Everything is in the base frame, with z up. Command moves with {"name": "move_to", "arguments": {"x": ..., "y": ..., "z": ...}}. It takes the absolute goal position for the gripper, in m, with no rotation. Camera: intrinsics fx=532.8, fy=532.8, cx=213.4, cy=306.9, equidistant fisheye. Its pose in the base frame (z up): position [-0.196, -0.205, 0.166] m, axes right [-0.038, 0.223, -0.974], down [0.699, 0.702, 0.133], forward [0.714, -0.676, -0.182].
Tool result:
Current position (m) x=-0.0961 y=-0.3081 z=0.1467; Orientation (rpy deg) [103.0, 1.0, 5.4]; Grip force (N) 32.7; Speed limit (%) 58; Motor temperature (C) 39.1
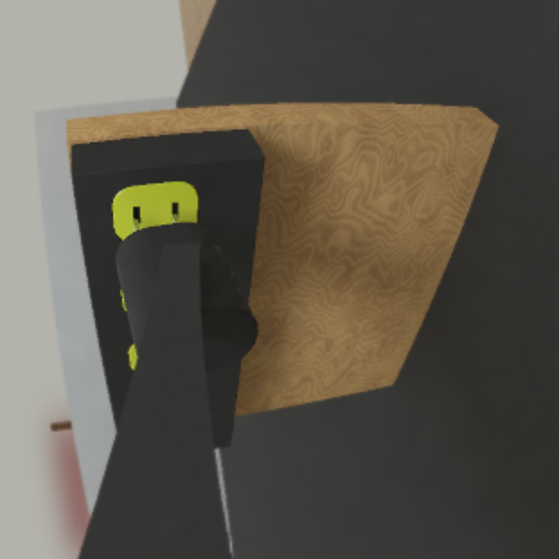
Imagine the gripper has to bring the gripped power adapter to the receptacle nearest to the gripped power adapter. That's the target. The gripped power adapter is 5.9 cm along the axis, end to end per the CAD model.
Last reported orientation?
[103.0, 1.0, 5.4]
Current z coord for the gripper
0.1467
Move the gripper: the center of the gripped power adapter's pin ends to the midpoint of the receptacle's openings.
{"name": "move_to", "arguments": {"x": -0.0989, "y": -0.3103, "z": 0.1460}}
